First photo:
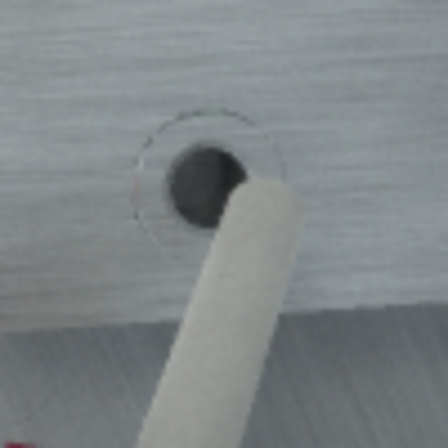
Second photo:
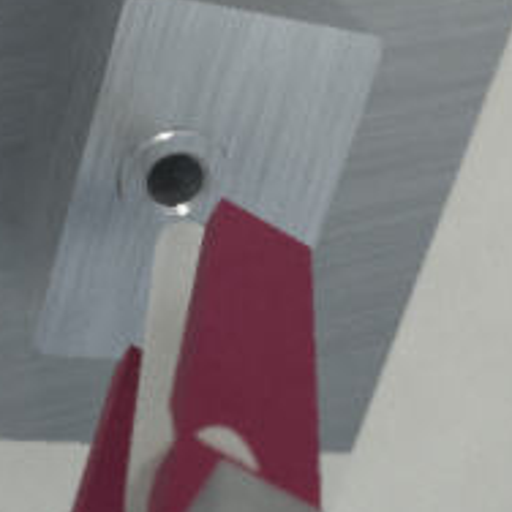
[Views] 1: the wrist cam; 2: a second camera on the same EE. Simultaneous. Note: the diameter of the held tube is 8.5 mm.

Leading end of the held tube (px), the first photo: [266, 214]
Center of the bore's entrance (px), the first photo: [211, 189]
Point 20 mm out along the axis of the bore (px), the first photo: [242, 212]
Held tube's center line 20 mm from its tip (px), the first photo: [235, 305]
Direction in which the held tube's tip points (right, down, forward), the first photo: [0.20, -0.54, 0.82]
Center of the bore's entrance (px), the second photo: [176, 183]
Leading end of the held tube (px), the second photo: [185, 250]
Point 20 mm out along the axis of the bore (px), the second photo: [210, 251]
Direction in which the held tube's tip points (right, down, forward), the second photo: [-0.09, -0.02, 1.00]
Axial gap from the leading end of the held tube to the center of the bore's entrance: 14.1 mm
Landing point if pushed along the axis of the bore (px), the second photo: [163, 203]
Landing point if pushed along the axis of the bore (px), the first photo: [243, 198]
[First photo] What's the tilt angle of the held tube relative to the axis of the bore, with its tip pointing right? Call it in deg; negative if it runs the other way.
18
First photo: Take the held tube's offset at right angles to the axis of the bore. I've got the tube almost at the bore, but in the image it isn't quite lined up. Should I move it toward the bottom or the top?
top
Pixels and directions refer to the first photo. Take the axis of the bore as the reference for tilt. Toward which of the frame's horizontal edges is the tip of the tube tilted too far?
Toward the top edge
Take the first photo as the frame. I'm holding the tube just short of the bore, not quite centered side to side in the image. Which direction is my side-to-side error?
Rightward.
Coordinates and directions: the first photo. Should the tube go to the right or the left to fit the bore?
It should go to the left.
